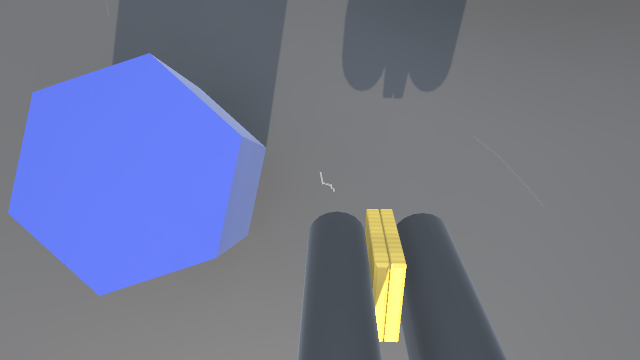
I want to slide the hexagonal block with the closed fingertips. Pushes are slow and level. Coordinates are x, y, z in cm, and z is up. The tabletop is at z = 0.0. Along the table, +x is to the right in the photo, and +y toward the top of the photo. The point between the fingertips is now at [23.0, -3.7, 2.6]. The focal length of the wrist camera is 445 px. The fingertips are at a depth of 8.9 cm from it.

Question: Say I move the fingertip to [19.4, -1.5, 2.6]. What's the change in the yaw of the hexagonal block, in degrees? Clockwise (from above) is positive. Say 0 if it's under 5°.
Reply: -18

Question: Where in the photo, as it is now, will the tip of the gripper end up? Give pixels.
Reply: [197, 137]

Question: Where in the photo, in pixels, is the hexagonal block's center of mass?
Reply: [157, 175]
